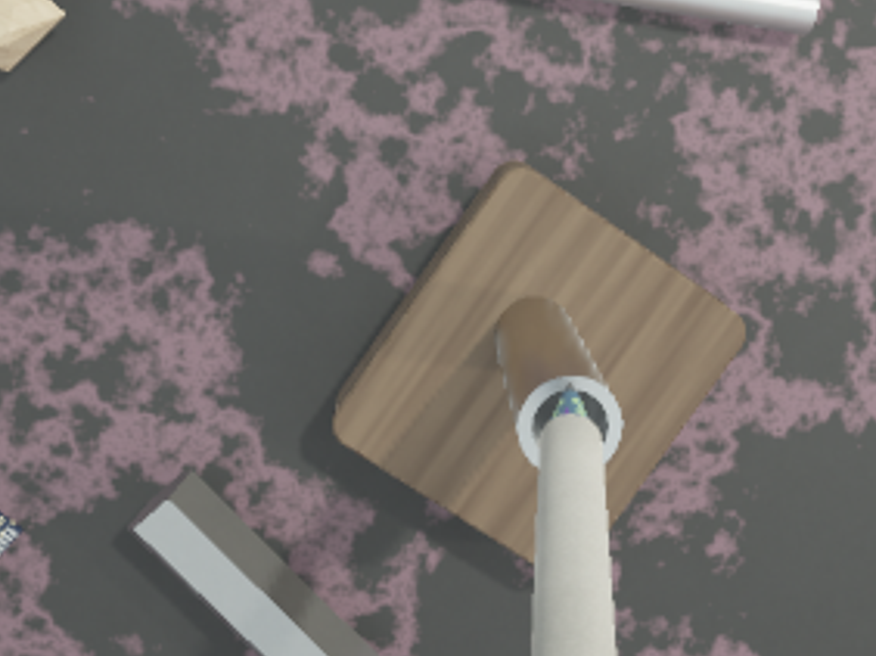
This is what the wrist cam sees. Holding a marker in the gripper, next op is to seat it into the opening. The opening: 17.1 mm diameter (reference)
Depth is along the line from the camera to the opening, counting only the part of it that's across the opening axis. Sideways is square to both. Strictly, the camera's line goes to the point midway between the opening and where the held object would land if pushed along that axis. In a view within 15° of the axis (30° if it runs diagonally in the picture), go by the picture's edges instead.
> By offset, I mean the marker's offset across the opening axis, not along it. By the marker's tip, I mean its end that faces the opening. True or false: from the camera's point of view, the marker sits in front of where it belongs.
True
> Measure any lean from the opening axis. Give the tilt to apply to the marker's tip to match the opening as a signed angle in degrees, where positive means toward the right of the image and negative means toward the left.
-9°
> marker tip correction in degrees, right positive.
-9
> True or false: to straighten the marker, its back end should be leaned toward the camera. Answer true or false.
true
